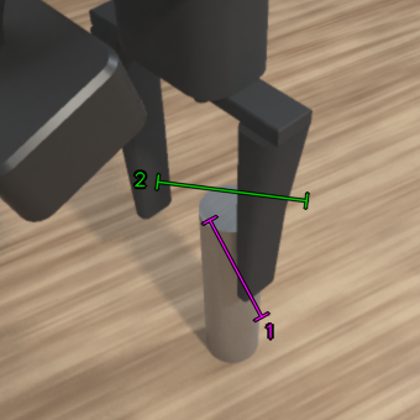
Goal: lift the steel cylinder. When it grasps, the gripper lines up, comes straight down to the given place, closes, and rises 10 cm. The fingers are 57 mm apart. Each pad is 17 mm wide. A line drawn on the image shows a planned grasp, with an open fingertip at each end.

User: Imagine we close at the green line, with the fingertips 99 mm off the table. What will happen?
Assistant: The fingers miss it, and close on air.
